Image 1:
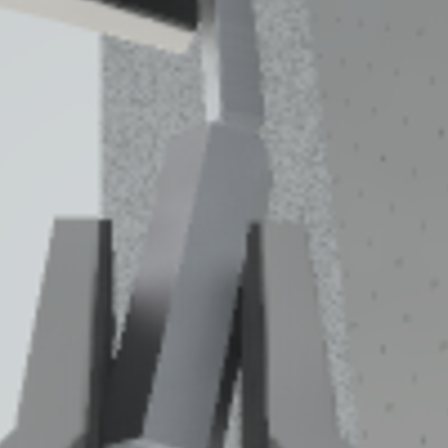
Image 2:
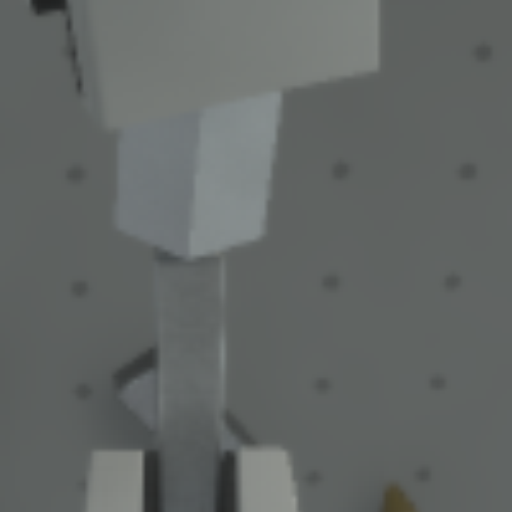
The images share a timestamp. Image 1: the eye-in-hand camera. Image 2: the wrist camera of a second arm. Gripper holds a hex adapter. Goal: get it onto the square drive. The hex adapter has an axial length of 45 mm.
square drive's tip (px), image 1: (236, 135)
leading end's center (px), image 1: (222, 156)
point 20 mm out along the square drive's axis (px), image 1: (247, 260)
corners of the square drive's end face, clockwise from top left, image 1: (224, 119), (262, 126), (248, 149), (212, 143)
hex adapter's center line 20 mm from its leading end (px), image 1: (195, 283)
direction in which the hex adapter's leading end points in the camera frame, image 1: [0.18, -0.84, 0.51]
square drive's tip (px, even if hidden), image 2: (190, 236)
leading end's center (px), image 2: (189, 208)
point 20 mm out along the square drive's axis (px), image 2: (191, 32)
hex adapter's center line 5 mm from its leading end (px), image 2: (193, 164)
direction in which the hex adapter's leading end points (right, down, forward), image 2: [-0.07, 0.58, 0.81]
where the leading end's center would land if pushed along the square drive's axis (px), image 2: (189, 248)
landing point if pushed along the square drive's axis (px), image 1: (220, 131)
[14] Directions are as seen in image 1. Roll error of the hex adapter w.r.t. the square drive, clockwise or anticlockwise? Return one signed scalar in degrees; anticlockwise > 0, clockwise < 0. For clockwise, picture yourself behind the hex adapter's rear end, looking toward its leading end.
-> -1
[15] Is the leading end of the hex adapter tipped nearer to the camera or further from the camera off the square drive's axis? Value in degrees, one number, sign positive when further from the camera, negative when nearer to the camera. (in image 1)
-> 1
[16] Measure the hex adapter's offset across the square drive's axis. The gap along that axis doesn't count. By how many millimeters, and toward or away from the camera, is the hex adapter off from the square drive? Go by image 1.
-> 1.0 mm toward the camera.
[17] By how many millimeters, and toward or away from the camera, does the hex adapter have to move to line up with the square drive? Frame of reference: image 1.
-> 1.0 mm away from the camera.
